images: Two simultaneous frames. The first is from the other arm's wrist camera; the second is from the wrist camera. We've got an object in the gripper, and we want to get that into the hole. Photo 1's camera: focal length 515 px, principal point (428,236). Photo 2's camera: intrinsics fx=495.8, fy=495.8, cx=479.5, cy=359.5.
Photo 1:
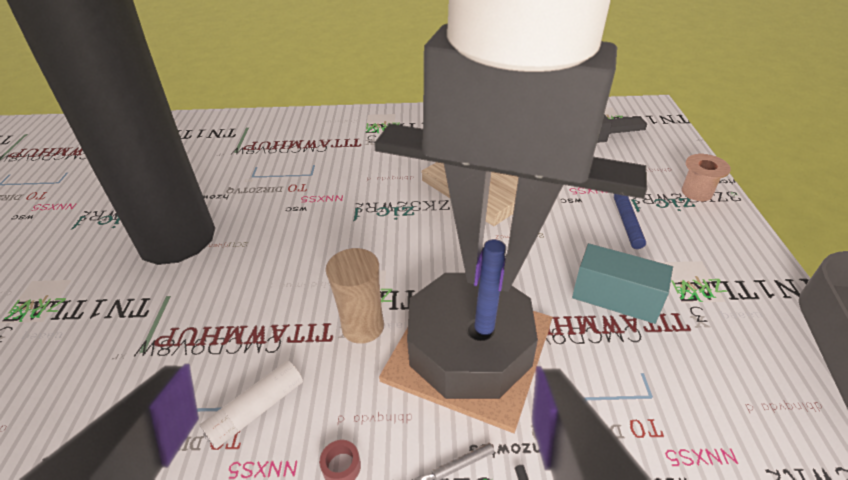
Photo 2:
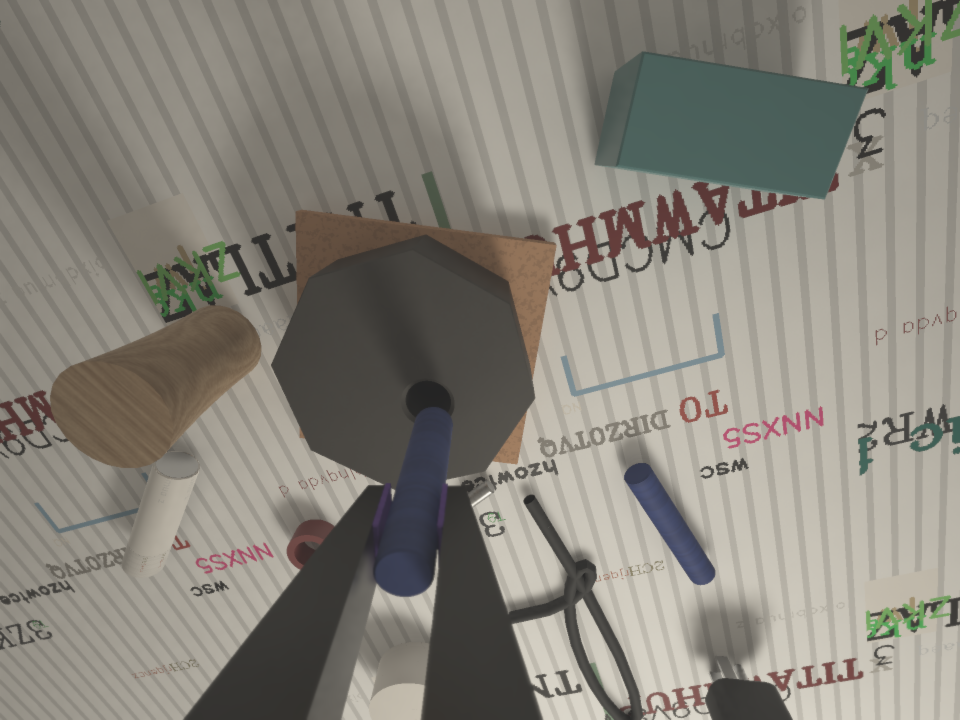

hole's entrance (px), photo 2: (427,403)

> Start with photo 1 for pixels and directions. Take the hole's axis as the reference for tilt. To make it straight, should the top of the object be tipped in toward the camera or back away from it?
It should be tipped 3 degrees in toward the camera.

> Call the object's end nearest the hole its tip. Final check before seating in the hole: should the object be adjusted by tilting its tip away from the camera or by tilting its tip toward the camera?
It should be adjusted by tilting its tip 3° away from the camera.

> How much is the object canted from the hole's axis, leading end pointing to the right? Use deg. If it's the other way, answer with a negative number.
-2
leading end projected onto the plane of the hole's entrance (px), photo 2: (436,412)
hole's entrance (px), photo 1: (480,329)
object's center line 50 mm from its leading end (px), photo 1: (491,270)
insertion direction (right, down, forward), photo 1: [0.02, 0.74, 0.67]
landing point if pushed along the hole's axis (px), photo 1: (483,334)
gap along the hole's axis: 8.1 mm

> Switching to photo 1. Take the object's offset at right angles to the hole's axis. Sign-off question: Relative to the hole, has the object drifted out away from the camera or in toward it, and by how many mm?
In toward the camera, 3.9 mm

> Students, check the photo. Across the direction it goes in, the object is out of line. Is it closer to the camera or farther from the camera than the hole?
Closer
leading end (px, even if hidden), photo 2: (434,423)
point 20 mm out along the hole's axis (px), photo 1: (481,309)

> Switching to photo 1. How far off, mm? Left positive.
-2.5 mm

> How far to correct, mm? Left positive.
2.5 mm
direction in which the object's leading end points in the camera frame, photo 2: [0.00, -0.33, 0.94]
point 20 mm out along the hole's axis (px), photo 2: (419,432)
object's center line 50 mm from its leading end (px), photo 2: (415,517)
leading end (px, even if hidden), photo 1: (484,326)
